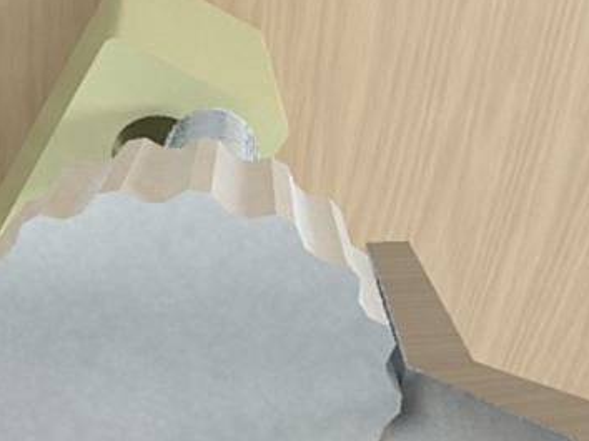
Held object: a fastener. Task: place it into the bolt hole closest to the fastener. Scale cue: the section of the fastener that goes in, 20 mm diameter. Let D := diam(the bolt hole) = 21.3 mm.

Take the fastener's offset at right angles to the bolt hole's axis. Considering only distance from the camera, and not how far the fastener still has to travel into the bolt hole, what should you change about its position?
Move it farther from the camera
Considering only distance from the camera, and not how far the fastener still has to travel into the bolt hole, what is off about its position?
It is too close to the camera
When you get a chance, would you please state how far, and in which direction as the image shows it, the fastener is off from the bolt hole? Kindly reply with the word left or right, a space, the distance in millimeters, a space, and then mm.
right 11.9 mm
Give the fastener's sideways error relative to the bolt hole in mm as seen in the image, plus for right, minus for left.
+11.9 mm
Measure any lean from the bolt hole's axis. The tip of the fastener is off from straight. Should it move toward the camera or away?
toward
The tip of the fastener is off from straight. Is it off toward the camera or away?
away
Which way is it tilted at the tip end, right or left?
right
